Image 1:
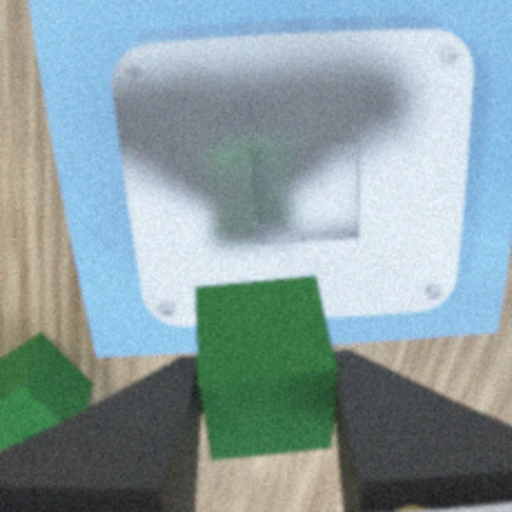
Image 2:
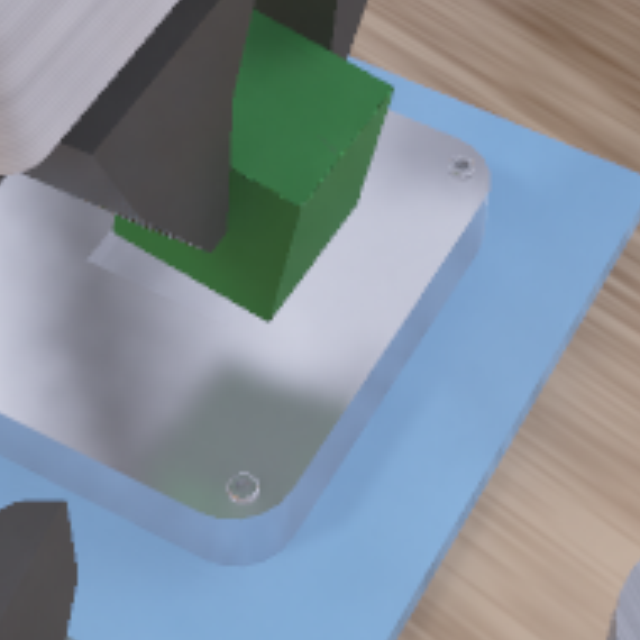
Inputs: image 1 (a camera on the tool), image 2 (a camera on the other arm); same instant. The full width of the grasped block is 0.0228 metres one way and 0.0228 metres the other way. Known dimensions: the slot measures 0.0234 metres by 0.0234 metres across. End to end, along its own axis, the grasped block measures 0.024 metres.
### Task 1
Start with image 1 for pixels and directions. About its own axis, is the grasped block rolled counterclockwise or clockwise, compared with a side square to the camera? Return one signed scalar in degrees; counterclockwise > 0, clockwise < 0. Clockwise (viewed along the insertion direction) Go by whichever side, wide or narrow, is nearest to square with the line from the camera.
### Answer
-2.7
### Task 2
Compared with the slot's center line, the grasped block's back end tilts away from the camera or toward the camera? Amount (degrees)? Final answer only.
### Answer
Away, 10.0°
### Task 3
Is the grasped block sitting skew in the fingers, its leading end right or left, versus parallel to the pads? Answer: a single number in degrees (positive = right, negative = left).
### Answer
-4.9
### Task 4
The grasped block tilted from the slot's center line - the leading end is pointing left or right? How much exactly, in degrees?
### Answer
Left, 2.5°
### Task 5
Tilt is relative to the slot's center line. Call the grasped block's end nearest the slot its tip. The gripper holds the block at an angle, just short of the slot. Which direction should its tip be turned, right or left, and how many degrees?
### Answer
Right, 2.5 degrees
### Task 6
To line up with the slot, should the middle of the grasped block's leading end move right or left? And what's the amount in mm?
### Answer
Right, 13 mm
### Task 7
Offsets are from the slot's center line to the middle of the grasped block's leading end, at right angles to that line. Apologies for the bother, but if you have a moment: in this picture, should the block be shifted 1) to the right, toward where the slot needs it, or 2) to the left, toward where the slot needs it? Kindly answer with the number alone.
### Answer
1
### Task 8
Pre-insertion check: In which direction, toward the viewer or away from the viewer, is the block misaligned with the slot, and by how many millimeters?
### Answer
Away from the viewer, 14 mm
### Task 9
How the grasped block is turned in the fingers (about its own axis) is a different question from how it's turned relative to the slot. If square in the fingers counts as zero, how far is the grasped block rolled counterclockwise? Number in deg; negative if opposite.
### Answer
-0.7
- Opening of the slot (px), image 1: (306, 195)
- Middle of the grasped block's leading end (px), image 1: (258, 322)
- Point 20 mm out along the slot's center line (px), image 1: (315, 240)
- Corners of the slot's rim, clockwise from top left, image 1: (249, 148), (360, 142), (359, 239), (255, 245)
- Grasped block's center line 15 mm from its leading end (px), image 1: (265, 381)
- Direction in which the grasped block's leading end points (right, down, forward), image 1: [-0.08, -0.66, 0.75]
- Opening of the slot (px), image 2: (199, 236)
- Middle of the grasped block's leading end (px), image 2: (237, 219)
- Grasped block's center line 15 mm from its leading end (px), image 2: (254, 145)
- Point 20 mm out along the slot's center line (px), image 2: (191, 143)
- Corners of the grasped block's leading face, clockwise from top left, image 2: (208, 121), (357, 205), (268, 324), (112, 233)
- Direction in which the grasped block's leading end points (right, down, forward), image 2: [-0.20, 0.57, 0.80]
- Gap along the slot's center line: 25 mm
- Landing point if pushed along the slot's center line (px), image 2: (243, 335)
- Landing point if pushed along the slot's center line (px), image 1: (254, 256)
